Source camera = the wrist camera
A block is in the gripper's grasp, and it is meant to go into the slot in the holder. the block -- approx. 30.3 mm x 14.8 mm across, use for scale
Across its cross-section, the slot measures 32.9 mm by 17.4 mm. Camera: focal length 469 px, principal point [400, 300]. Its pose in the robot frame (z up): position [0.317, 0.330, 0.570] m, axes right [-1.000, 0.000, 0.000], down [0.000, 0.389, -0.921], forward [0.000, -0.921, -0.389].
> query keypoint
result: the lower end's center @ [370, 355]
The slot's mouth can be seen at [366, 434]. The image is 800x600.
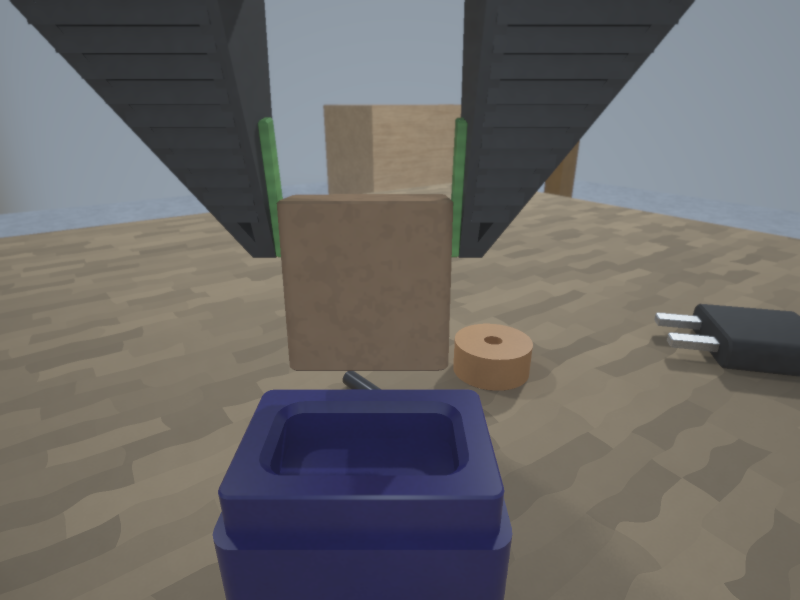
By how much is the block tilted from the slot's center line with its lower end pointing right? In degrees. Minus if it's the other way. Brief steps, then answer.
Lower end at [370, 355]
30 mm back along its center line: [367, 204]
If it were straight, that would be at [366, 207]
The difference has a component of 0.8 px right
At about 5.57 px/mm, that's 0.8 / 5.57 = 0.1 mm
Its back end leans asin(0.1 / 30) = 0° that way
=> 0

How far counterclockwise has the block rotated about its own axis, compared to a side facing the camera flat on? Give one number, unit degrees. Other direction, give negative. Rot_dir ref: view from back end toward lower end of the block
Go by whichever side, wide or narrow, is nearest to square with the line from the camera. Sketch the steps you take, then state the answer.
Across its lower end, its midline runs from [297, 356] to [443, 355]
Square to the camera, that would run from [297, 358] to [443, 353]
So it's rolled about 4° clockwise
=> -4

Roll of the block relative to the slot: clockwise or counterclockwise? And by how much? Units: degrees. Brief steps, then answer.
Across its lower end, its midline runs from [297, 356] to [443, 355]
Matched to the slot, that would run from [297, 356] to [443, 355]
So it's rolled about 0°
=> 0°

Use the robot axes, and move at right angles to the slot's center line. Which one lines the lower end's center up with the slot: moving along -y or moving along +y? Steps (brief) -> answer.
Move right ≈ -1.3 mm, along [-1.00, -0.08, 0.00]
Move to the far side ≈ -13.0 mm, along [0.08, -1.00, 0.00]
y: -1.3 × -0.08 + -13.0 × -1.0 = 13.1 mm
=> +y

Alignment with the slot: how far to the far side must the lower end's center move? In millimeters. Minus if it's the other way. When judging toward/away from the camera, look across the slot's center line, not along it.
-13.0

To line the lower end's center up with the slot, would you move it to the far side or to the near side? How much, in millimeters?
near side, 13.0 mm

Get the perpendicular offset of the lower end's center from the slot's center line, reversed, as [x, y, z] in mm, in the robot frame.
[0.2, 13.1, 0.0]

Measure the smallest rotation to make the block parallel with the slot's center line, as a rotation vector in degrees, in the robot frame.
[-6, 0, 0]

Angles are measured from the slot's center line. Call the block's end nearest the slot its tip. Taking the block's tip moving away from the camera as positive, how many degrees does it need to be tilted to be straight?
6°

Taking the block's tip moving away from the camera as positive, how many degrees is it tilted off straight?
-6°
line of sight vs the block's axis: 66°
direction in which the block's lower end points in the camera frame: [0.00, 0.95, 0.30]
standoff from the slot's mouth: 9.0 mm
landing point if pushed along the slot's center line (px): [371, 393]
